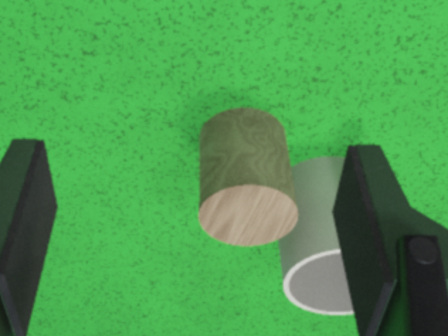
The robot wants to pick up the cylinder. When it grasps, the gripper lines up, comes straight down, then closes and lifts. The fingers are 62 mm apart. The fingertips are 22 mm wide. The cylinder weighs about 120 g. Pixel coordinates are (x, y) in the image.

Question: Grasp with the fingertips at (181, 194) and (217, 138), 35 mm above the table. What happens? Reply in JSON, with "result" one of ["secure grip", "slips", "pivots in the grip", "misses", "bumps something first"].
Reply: {"result": "slips"}
